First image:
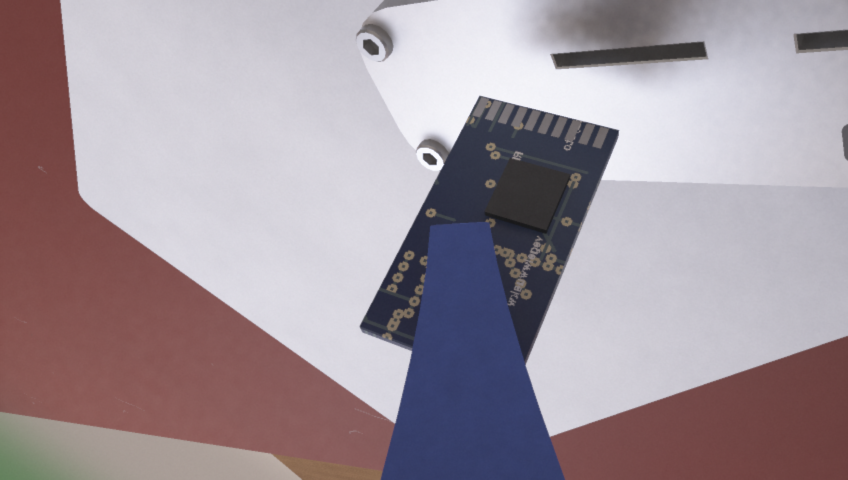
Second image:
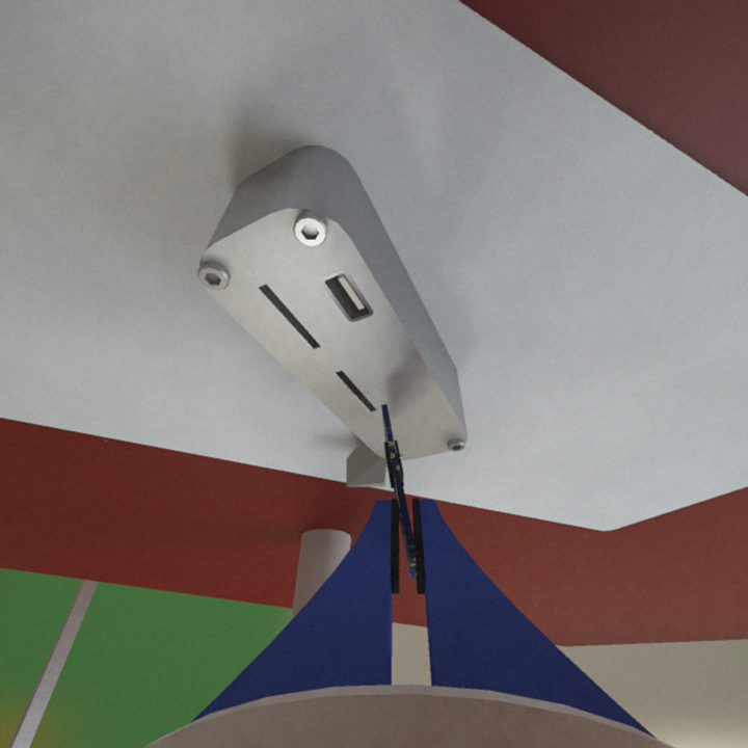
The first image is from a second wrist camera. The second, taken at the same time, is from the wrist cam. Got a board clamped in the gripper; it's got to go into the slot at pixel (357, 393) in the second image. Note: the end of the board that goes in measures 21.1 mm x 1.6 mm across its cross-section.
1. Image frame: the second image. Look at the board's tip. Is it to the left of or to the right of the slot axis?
right
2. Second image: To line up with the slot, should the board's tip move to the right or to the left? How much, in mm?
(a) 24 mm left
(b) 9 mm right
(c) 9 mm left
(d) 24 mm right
c
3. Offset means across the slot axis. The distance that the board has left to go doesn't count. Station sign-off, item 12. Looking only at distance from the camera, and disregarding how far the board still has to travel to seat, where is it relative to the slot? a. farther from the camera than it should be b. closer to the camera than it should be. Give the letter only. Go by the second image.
a
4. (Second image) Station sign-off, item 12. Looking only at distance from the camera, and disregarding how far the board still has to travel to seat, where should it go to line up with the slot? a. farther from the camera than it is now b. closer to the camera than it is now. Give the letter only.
b
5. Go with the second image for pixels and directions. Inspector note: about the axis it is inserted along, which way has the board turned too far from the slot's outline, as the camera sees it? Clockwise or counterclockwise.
clockwise
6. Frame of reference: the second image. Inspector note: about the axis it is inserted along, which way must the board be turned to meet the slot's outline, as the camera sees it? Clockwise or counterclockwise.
counterclockwise
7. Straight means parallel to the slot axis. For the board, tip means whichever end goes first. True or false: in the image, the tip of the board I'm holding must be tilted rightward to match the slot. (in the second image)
True
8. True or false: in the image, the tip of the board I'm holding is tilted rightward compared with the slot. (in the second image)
False
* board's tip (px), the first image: (547, 114)
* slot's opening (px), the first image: (624, 56)
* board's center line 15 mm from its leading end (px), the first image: (509, 197)
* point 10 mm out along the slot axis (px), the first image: (597, 101)
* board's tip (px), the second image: (386, 425)
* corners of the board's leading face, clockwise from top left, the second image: (381, 404), (386, 403), (390, 443), (385, 444)
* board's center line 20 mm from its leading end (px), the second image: (397, 486)
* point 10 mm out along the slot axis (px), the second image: (355, 421)
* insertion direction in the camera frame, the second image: [0.01, -0.78, 0.63]
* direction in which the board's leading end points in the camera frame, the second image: [-0.13, -0.73, 0.68]
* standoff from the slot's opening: 7 mm
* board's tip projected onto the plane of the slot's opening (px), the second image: (385, 407)
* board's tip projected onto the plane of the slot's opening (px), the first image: (565, 87)
